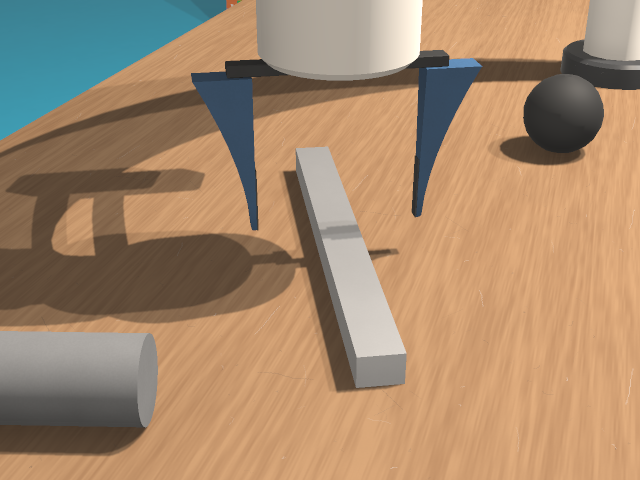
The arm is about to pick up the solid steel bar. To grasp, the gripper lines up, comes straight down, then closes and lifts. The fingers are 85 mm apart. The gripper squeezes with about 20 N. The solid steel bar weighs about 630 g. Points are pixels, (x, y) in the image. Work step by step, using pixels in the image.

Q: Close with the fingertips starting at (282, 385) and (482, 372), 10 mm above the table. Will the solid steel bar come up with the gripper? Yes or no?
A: Way in: clear.
Between the pads: nothing. They close 4 mm to the side of it.
Answer: No
